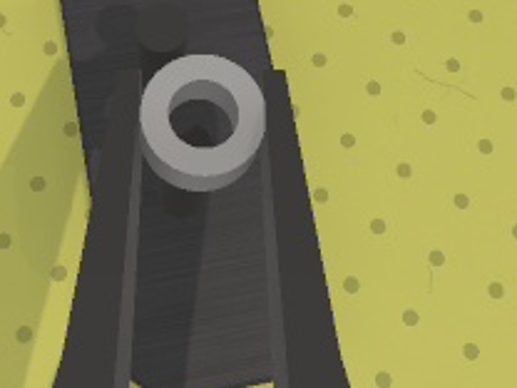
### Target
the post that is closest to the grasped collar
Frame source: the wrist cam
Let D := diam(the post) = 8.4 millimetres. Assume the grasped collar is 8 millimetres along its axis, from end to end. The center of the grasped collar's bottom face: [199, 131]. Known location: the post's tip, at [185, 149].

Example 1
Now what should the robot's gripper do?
Swing the grasped collar's back end 2 degrees left and 3 degrees down in the image, pivoting on its lower end. Move the grasped collar 2 mm left. Then push it straight on.
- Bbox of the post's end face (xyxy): [158, 122, 213, 177]
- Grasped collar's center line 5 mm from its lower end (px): [201, 120]
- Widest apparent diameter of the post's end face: 55 px
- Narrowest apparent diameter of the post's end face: 54 px
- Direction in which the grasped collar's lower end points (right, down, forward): [-0.08, 0.48, 0.87]

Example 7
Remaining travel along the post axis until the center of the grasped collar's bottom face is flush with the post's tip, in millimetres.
Unclear from nearly end-on: about 0 to 14 mm. A look from the side would settle it.
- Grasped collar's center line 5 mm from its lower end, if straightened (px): [200, 122]
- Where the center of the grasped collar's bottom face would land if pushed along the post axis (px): [196, 148]
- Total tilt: 4 degrees
